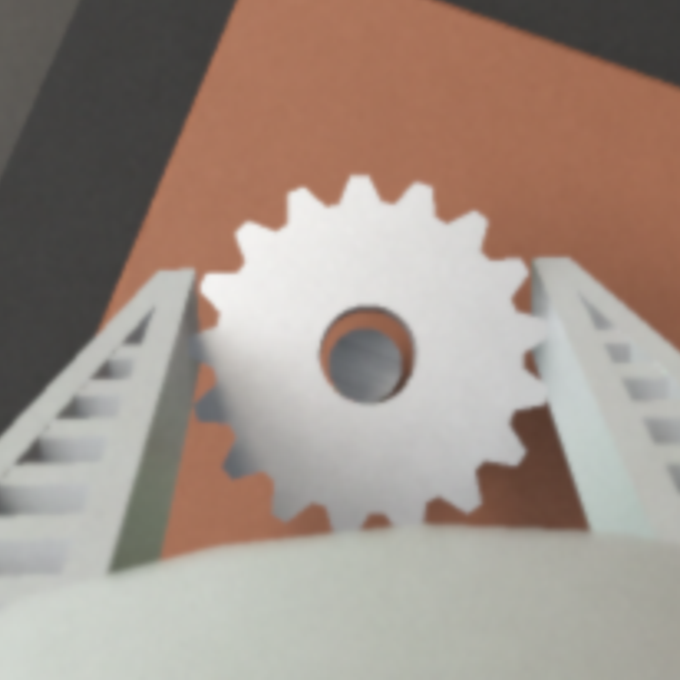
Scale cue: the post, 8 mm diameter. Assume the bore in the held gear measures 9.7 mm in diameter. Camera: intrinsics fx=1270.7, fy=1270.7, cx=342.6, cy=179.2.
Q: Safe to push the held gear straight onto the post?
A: Yes. It's lined up and straight, so slide it straight on.
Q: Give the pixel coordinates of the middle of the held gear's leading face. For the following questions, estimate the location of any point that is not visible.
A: [367, 358]
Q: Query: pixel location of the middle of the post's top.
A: [364, 364]
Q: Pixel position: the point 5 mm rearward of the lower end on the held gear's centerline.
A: [368, 355]
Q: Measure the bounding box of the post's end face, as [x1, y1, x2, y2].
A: [327, 327, 401, 402]
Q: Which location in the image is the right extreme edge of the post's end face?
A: [401, 364]
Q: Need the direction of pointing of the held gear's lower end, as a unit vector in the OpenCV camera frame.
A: [0.01, 0.19, 0.98]
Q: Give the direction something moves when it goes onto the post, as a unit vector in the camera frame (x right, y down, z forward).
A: [0.01, 0.20, 0.98]
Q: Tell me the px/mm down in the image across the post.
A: 9.4
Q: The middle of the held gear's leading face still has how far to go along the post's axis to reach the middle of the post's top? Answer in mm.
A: Unclear from nearly end-on: roughly 0 to 15 mm. A side view would settle it.
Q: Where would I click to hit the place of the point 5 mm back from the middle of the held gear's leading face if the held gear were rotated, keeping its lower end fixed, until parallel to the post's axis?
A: [368, 355]
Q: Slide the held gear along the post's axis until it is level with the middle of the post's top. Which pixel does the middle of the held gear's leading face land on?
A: [366, 361]
